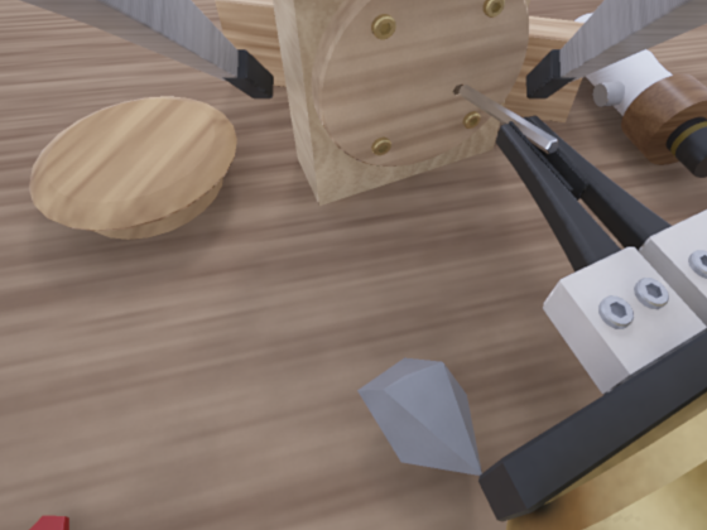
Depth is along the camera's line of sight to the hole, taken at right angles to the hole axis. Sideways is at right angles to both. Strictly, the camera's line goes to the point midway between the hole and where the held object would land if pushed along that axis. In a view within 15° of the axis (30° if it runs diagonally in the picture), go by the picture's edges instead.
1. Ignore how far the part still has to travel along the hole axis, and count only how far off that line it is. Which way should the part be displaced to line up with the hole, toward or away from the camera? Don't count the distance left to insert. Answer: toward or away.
away
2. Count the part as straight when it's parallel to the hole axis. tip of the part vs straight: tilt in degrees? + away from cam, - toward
+12°
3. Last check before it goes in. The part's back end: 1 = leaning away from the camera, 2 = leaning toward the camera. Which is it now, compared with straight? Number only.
2
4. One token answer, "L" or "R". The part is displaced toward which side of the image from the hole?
R
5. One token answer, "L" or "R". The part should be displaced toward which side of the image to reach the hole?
L
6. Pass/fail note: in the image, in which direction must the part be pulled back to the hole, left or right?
Left
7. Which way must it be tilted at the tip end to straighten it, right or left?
right
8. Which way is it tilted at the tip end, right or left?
left
